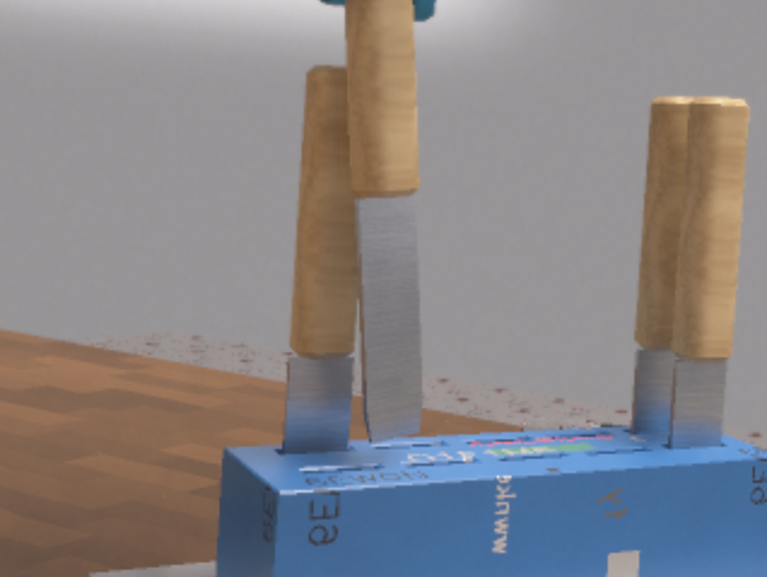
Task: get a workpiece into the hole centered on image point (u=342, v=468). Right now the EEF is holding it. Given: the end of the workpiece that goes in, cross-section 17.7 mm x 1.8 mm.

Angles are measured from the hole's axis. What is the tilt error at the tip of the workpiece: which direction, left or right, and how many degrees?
Right, 6°

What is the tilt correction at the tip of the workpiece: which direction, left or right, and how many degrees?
Left, 6°

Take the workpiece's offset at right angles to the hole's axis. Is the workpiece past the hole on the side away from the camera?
Yes

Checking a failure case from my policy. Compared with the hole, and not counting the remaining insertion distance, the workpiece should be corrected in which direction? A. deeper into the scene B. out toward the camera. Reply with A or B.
B

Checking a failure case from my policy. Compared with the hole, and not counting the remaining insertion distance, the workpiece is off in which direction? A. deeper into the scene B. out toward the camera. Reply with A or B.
A

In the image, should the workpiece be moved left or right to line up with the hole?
Left

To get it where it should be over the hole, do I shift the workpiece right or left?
left
